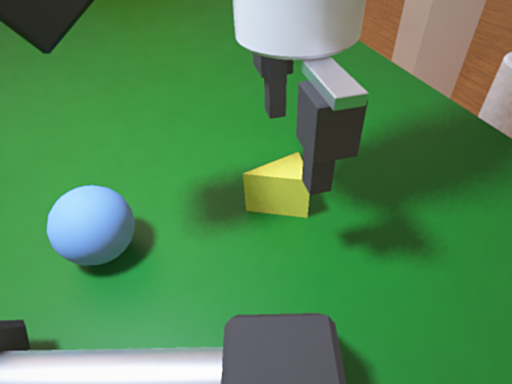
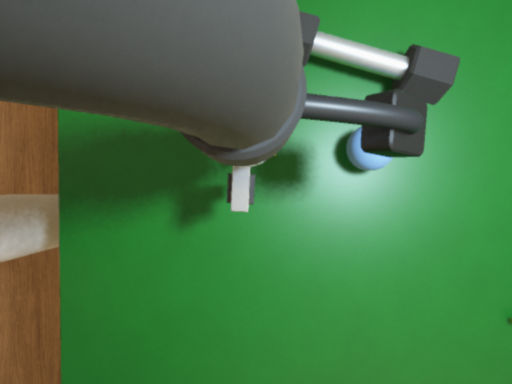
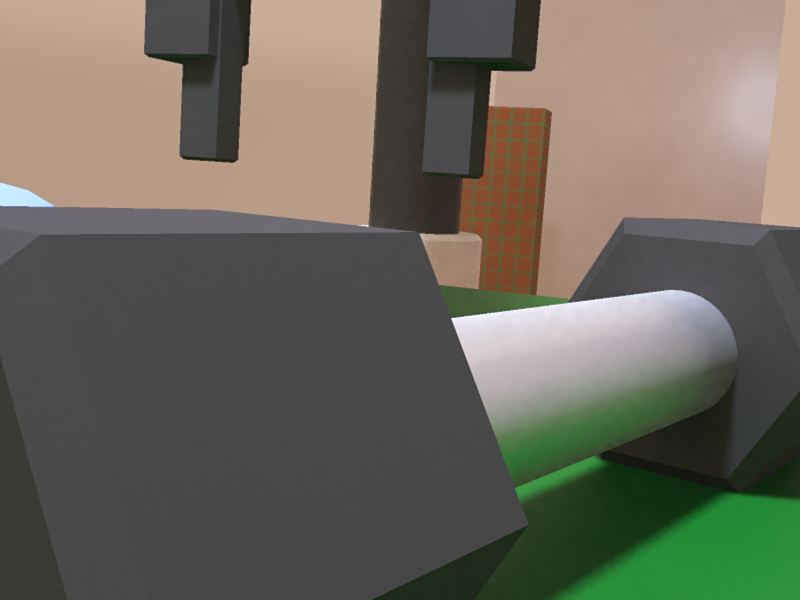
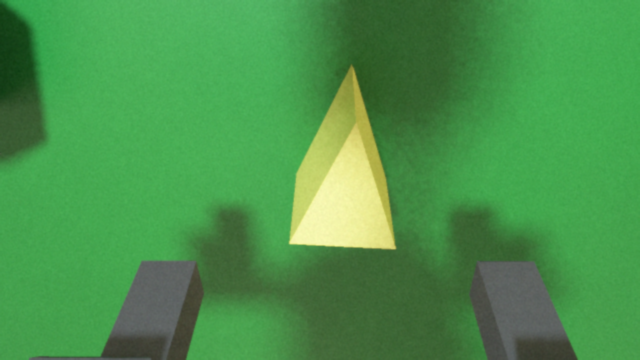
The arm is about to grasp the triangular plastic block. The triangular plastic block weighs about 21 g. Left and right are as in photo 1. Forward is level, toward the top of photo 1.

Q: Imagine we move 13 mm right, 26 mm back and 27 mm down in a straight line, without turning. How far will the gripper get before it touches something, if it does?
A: About 29 mm
